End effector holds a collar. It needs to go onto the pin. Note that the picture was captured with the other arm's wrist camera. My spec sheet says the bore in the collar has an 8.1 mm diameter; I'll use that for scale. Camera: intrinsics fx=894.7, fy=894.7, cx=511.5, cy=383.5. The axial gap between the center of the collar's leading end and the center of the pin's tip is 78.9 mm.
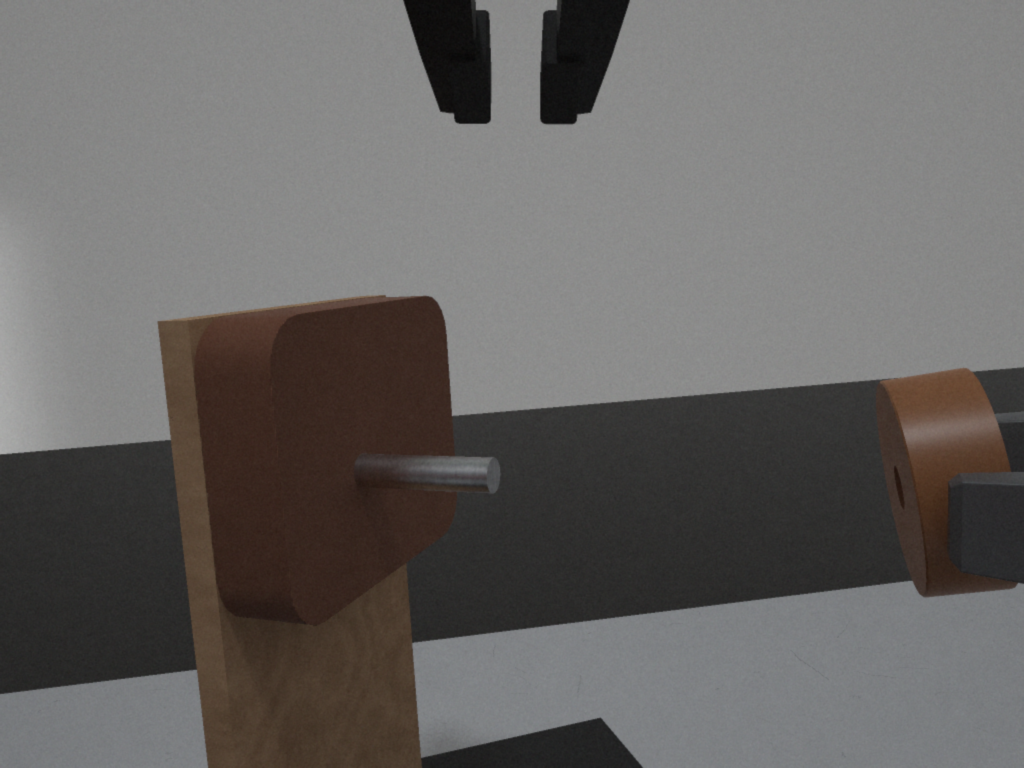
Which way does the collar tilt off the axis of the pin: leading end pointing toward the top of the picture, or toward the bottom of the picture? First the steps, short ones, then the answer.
Leading end at (899, 487)
10 mm back along its center line: (959, 479)
If it were straight, that would be at (961, 489)
The difference has a component of 10.2 px toward the top of the picture
At about 5.72 px/mm, that's 10.2 / 5.72 = 1.8 mm
Its tail end leans asin(1.8 / 10) = 10° that way, so its leading end points toward the bottom of the picture
So: down
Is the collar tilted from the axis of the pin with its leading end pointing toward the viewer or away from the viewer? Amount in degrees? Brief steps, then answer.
Leading end at (899, 487)
10 mm back along its center line: (959, 479)
If it were straight, that would be at (961, 489)
The difference has a component of 0.5 px away from the viewer
At about 0.6 px/mm, that's 0.5 / 0.6 = 0.8 mm
Its tail end leans asin(0.8 / 10) = 5° that way, so its leading end points toward the viewer
So: 5 degrees toward
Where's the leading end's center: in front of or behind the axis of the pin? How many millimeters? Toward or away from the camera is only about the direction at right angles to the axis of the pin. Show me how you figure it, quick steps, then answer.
Leading end at (899, 487), pin at (493, 475)
Gap along the axis ≈ 78.9 mm
Pushed straight on, it lands at (492, 472)
Its miss has a component of 1.3 px toward the viewer
Scale that way ≈ 1.79 px/mm
Offset = 1.3 / 1.79 = 0.7 mm
So: 0.7 mm in front
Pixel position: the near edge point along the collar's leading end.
(914, 486)
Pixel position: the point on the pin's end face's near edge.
(486, 475)
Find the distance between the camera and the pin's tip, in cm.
19.1 cm
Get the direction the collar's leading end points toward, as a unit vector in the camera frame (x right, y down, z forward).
[-0.95, 0.17, 0.27]
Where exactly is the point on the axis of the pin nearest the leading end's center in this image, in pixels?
(899, 491)
